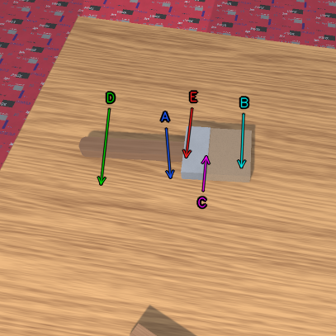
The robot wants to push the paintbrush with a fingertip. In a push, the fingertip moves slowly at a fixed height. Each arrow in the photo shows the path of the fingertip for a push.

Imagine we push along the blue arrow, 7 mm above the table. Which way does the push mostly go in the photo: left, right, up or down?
down

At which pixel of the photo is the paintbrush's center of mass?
[187, 152]

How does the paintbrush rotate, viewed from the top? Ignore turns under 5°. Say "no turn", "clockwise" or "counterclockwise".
counterclockwise
